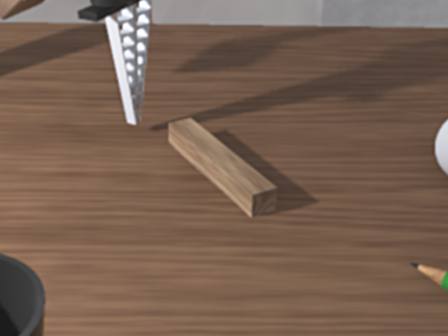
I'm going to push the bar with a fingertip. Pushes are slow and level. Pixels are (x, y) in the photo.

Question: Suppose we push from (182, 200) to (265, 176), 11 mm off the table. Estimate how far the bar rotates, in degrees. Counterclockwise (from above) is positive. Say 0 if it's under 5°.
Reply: 27
